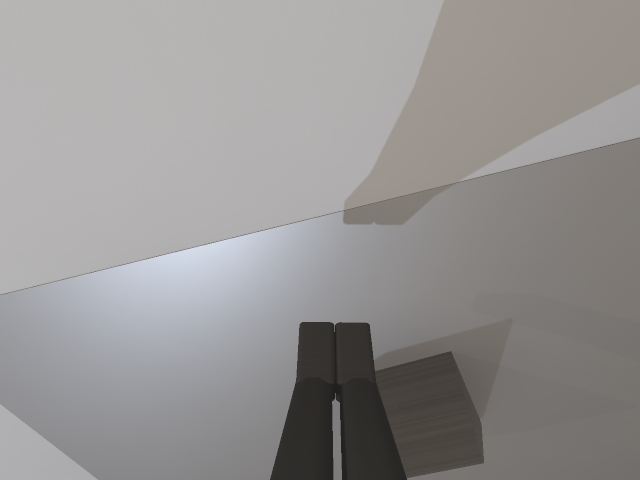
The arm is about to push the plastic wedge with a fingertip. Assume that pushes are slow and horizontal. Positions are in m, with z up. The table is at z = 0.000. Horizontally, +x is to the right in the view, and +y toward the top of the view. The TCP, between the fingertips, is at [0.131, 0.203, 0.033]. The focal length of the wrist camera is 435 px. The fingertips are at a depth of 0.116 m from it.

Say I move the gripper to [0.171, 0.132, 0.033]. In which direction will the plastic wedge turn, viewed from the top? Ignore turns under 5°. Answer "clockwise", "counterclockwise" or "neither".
clockwise
